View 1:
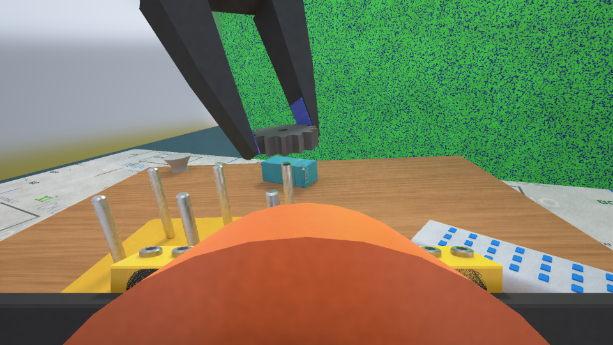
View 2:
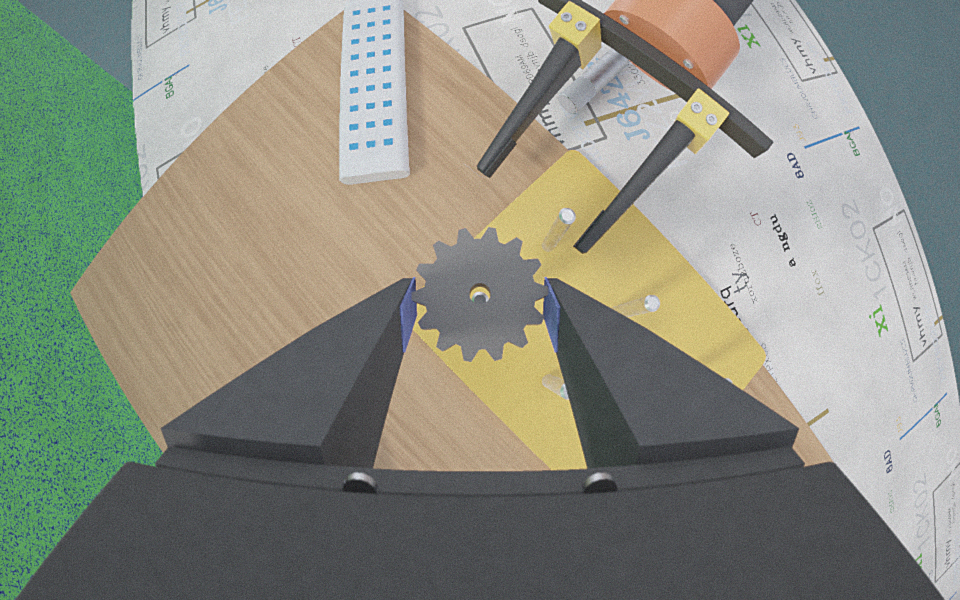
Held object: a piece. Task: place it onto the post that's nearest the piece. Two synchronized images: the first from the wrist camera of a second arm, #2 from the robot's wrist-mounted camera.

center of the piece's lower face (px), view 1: [284, 146]
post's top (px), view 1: [285, 162]
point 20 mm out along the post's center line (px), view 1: [283, 134]
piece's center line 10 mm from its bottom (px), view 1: [282, 132]
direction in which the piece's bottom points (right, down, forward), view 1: [0.07, 0.94, 0.33]
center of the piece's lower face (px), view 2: [479, 296]
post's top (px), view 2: [480, 300]
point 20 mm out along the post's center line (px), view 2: [479, 294]
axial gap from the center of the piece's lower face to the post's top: 11.4 mm
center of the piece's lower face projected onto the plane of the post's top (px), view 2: [480, 300]
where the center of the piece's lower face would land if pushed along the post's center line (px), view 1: [286, 162]
